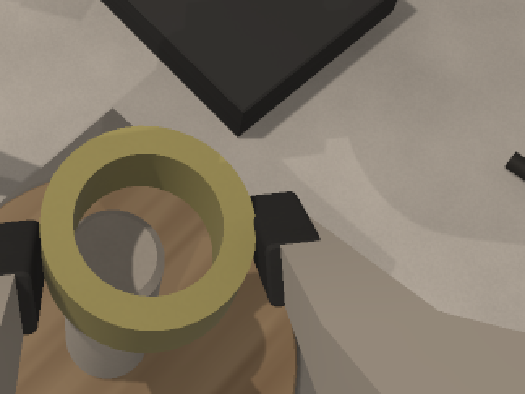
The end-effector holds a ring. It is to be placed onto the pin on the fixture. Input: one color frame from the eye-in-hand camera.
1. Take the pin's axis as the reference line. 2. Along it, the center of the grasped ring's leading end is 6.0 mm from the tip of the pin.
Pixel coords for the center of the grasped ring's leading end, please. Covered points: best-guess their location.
(142, 251)

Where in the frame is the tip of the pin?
(113, 255)

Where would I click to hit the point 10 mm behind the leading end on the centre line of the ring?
(147, 227)

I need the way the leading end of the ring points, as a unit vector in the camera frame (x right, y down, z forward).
[-0.06, 0.54, 0.84]

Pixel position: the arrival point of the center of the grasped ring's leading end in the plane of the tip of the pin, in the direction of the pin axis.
(140, 264)

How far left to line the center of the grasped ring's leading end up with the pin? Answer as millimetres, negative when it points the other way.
4.7

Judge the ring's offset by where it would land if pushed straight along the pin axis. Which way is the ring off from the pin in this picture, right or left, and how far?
Right, 4.7 mm

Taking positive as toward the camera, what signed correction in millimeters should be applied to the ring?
-1.0 mm
